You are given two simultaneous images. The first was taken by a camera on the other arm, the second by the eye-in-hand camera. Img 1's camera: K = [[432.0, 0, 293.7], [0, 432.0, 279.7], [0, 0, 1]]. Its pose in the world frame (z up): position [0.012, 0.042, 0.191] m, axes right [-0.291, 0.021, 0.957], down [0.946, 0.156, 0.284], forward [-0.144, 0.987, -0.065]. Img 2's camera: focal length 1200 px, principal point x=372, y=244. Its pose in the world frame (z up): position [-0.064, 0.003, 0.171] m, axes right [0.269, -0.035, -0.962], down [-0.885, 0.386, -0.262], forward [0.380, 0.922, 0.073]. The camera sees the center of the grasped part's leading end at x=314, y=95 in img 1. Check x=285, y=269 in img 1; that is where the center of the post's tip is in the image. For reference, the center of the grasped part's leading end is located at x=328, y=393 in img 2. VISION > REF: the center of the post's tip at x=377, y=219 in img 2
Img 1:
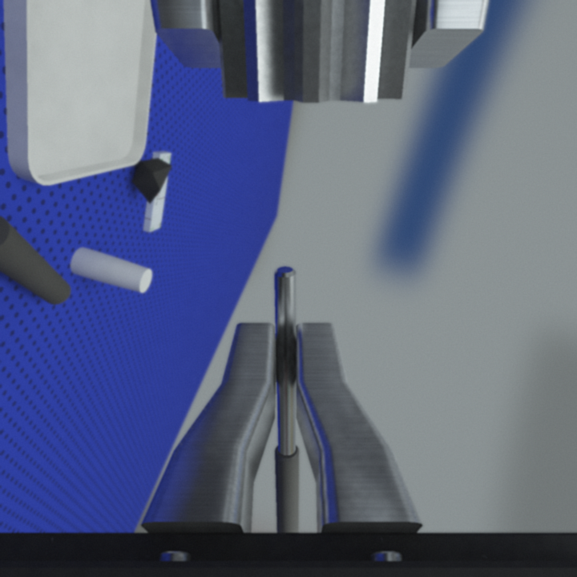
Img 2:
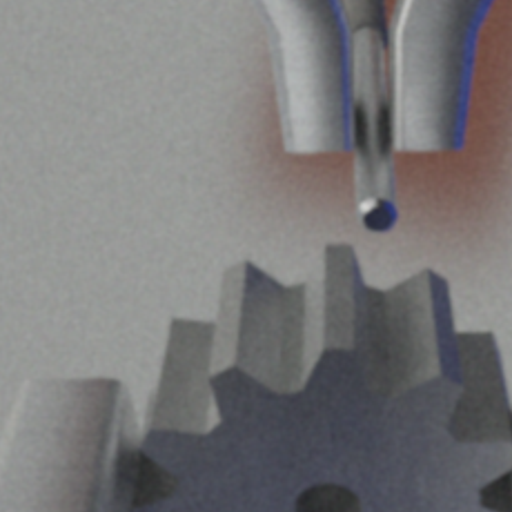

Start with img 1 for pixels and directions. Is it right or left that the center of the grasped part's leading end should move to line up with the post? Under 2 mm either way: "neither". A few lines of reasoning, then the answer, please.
Leading end at x=314, y=95, post at x=285, y=269
Gap along the axis ≈ 37.6 mm
Pushed straight on, it lands at x=310, y=274
Its miss has a component of 25.7 px right
Scale that way ≈ 4.33 px/mm
Offset = 25.7 / 4.33 = 5.9 mm
So: Left
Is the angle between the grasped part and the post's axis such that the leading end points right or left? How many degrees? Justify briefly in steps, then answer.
Leading end at x=314, y=95
10 mm back along its center line: x=315, y=34
If it were straight, that would be at x=315, y=34
The difference has a component of 0.0 px right
At about 5.59 px/mm, that's 0.0 / 5.59 = 0.0 mm
Its rear end leans asin(0.0 / 10) = 0° that way
So: 0°
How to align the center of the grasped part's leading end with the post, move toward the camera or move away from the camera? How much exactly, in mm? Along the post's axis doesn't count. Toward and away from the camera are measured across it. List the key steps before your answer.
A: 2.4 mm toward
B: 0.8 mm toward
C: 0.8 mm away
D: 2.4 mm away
Img 1: leading end at x=314, y=95, post at x=285, y=269
Img 2: leading end at x=328, y=393, post at x=377, y=219
Let g be the gap along the axis, d the offset away from img 1's camera, and s the offset to the right in img 1
s ≈ 5.9 mm
In img 1 it looks 32.9 mm out along the axis: 0.91 g + 0.42 d - 0.01 s = 32.9
In img 2 it looks 16.7 mm out along the axis: 0.51 g + 0.86 d - 0.05 s = 16.7
Solving: g = 37.3 mm, d = -2.4 mm
So: D
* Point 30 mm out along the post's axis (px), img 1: x=283, y=135
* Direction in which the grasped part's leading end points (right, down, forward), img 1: [0.00, 0.89, 0.45]
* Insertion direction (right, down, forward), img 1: [0.00, 0.90, 0.45]
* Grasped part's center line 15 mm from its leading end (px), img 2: x=328, y=501
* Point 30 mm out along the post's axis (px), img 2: x=386, y=365
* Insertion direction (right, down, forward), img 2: [-0.03, -0.53, 0.85]
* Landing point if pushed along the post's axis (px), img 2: x=330, y=202
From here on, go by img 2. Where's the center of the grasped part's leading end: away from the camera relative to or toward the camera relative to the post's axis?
Toward
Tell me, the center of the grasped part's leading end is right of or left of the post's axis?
Left
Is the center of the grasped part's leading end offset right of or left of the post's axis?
Left
